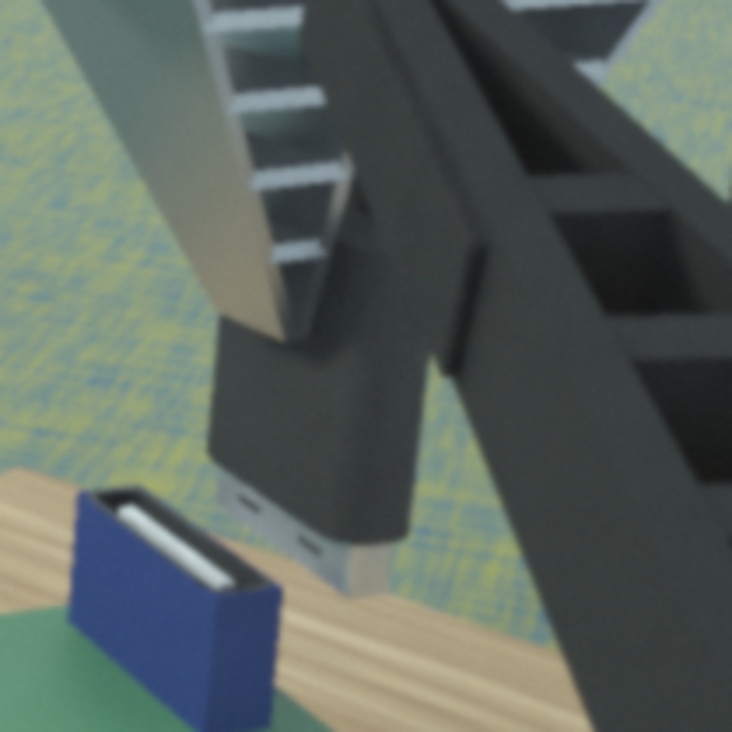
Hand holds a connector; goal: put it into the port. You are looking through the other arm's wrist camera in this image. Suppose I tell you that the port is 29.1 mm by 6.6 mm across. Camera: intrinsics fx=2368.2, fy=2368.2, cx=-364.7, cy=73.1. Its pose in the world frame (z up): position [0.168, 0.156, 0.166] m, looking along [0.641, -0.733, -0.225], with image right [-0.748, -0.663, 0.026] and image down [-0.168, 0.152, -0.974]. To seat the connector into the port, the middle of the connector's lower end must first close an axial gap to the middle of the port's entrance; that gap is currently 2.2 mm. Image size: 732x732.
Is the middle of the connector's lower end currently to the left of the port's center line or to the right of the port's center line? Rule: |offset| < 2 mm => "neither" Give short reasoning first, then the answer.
Bottom at (297, 547), port at (175, 537)
Gap along the axis ≈ 2.2 mm
Pushed straight in, it lands at (296, 564)
Its miss has a component of 122.5 px to the right
Scale that way ≈ 8.69 px/mm
Offset = 122.5 / 8.69 = 14.1 mm
So: Right

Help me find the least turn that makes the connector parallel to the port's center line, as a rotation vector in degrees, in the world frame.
[-1, 0, 0]

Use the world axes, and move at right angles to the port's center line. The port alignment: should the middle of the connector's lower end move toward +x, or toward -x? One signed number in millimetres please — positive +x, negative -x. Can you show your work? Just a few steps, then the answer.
Move to the right ≈ -14.1 mm, along [-0.90, -0.43, 0.00]
Move away from the viewer ≈ 3.1 mm, along [0.43, -0.90, 0.00]
x: -14.1 × -0.9 + 3.1 × 0.43 = 14.0 mm
So: +14.0

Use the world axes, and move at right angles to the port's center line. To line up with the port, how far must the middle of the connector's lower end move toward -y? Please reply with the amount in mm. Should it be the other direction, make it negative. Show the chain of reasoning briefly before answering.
Move to the right ≈ -14.1 mm, along [-0.90, -0.43, 0.00]
Move away from the viewer ≈ 3.1 mm, along [0.43, -0.90, 0.00]
y: -14.1 × -0.43 + 3.1 × -0.9 = 3.3 mm
So: -3.3

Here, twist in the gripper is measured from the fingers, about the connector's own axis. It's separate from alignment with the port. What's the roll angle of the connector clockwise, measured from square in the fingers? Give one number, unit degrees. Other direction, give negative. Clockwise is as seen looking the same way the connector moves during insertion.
+7

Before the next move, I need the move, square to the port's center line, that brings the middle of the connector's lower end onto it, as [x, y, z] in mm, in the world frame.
[14.0, 3.3, 0.0]

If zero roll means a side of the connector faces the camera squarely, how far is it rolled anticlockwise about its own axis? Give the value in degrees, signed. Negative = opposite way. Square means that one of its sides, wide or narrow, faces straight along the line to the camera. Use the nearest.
+36
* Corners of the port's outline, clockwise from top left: (90, 494), (136, 488), (268, 584), (219, 591)
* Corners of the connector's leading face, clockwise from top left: (211, 503), (252, 498), (392, 595), (347, 601)
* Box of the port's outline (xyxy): [90, 488, 268, 591]
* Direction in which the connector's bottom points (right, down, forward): [-0.04, 0.98, 0.22]
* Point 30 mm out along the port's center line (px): (195, 301)
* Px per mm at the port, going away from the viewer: 3.3
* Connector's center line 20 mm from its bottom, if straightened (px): (313, 387)
